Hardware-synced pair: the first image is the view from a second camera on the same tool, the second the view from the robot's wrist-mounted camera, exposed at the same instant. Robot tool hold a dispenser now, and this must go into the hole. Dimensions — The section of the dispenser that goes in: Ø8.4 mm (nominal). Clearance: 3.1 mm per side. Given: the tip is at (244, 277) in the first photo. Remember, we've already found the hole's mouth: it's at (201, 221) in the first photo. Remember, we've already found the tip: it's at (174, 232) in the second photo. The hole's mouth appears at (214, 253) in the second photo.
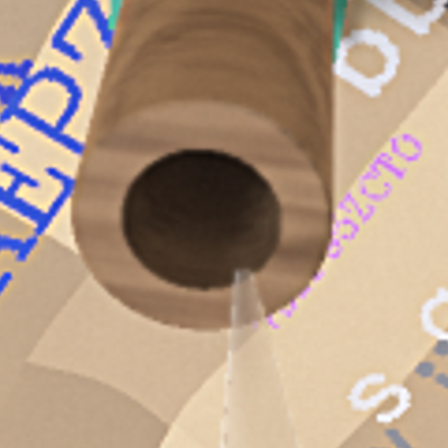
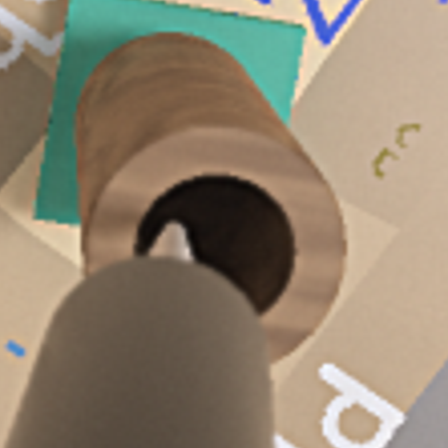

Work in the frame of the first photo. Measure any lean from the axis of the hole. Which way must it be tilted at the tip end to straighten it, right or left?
right
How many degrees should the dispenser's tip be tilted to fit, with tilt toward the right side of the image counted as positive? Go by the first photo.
5°
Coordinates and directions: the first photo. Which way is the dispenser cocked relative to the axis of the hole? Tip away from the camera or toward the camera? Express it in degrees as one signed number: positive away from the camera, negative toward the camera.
1
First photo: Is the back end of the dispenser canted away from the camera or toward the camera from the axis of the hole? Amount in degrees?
1 degree toward
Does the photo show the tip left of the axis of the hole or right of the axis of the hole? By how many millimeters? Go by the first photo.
4.3 mm right
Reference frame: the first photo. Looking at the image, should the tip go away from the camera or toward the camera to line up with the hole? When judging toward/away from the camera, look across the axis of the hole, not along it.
toward
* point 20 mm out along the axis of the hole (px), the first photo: (186, 340)
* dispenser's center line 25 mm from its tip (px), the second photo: (163, 303)
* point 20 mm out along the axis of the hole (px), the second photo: (234, 308)
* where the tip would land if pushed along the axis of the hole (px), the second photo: (170, 220)
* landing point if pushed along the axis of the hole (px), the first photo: (246, 250)
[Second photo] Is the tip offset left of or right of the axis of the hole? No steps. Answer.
left
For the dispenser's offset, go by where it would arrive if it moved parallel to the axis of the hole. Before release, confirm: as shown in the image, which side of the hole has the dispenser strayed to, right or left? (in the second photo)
Left
